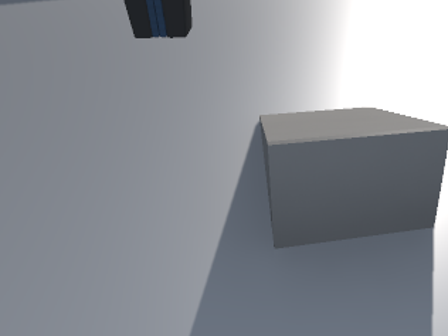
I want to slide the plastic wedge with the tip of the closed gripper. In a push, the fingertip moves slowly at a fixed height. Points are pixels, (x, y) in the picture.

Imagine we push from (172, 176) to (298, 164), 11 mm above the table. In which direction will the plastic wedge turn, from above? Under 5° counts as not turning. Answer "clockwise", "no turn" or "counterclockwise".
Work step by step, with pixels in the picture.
In the picture, it goes mostly right.
The center of mass is at (339, 154). Projected to the push's height, it's at (339, 160).
The push's line passes through the center of mass.
Pushing right, through the center of mass, slides it with almost no turn.
Answer: no turn
